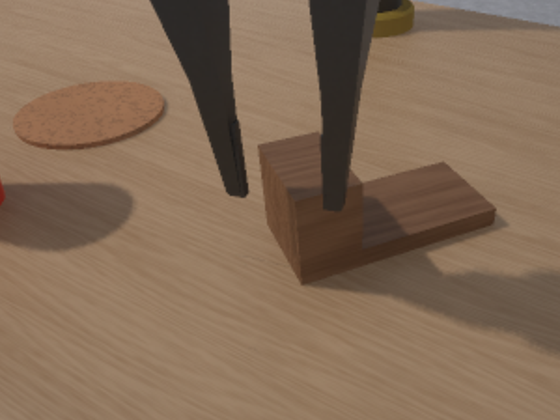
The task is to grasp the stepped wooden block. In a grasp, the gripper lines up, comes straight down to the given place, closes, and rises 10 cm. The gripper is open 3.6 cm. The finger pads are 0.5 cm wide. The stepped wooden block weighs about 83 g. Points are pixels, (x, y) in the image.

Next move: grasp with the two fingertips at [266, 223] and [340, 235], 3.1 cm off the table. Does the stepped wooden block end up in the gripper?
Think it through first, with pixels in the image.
Way in: clear.
The fingers overlap it by 1.9 cm from their tips.
They meet a corner or a slope.
That's too steep for friction to hold.
Answer: No.
